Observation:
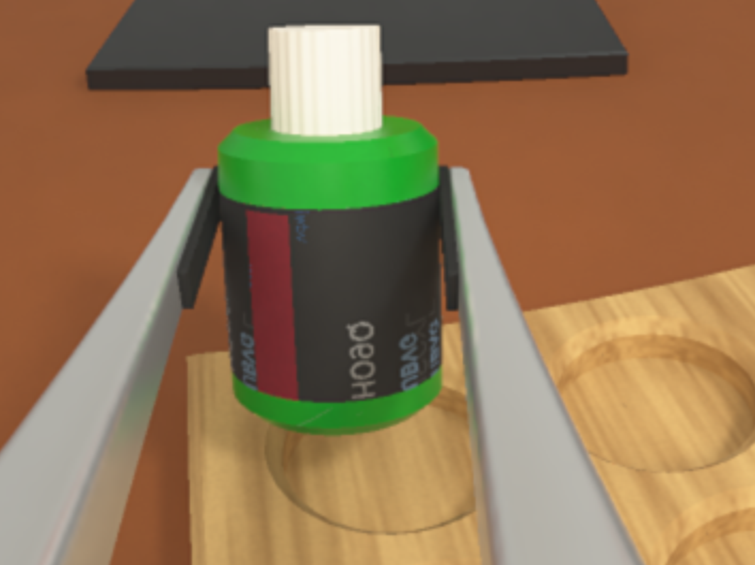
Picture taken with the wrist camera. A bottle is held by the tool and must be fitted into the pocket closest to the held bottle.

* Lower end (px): (338, 397)
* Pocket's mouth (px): (391, 439)
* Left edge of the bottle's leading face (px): (250, 398)
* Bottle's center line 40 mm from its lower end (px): (325, 90)
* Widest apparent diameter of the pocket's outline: 223 px
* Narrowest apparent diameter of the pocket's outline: 153 px
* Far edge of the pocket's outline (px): (384, 368)
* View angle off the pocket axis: 44.4°
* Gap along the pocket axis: 5 mm
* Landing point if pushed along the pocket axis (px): (340, 424)

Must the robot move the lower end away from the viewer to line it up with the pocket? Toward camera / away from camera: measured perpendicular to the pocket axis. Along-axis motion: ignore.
No

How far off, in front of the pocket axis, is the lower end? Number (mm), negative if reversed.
-3

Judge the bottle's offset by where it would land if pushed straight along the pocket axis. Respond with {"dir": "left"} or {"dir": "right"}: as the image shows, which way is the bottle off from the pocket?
{"dir": "left"}

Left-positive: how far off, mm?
6 mm

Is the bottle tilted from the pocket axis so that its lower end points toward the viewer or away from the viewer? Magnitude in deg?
Toward, 18.5°

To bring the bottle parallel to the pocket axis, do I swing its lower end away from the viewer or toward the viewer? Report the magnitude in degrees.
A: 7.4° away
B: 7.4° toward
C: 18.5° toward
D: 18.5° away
D
